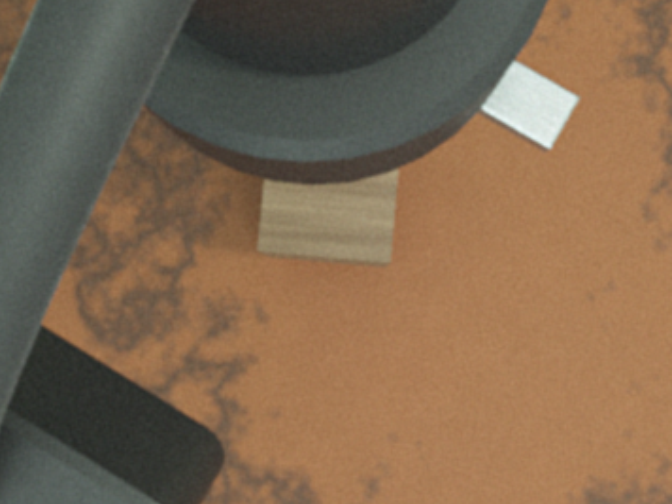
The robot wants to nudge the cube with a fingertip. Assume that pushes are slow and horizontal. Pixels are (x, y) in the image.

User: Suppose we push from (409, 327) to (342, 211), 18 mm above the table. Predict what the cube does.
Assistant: It slides, and turns counterclockwise by about 20° (seen from above).
